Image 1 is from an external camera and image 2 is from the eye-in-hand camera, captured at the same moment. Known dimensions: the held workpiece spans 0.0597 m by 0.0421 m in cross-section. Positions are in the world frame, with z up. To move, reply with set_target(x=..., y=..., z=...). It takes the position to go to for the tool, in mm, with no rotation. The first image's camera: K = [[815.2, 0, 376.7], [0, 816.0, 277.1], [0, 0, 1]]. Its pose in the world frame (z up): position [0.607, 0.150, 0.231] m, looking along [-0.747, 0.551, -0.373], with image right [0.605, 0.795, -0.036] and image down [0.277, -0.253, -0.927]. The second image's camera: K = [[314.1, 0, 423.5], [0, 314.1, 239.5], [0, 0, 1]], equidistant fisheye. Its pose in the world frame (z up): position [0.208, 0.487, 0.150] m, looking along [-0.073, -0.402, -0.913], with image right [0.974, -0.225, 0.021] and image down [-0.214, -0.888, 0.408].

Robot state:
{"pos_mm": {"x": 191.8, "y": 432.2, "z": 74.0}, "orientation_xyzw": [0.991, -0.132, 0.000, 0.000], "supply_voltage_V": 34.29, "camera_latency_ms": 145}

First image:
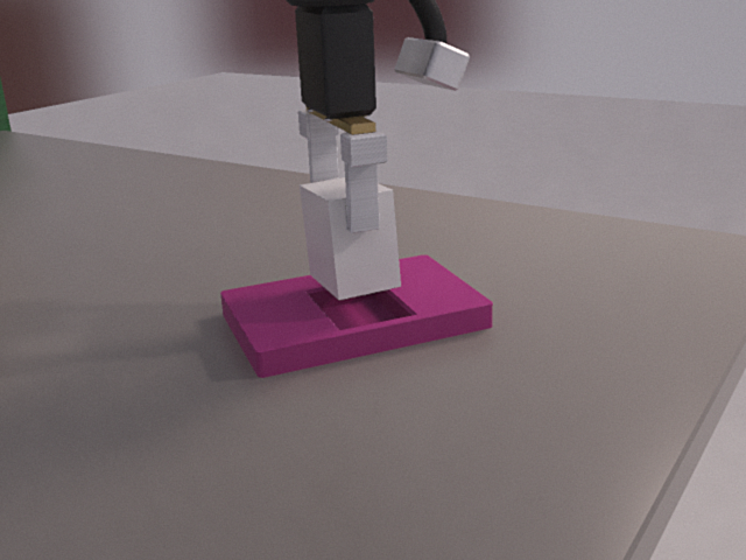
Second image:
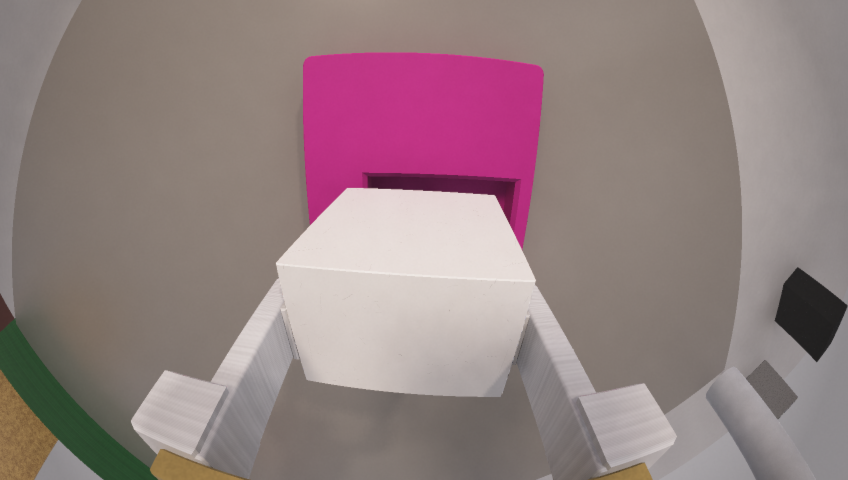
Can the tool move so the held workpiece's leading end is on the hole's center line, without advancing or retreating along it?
set_target(x=201.2, y=428.6, z=74.0)
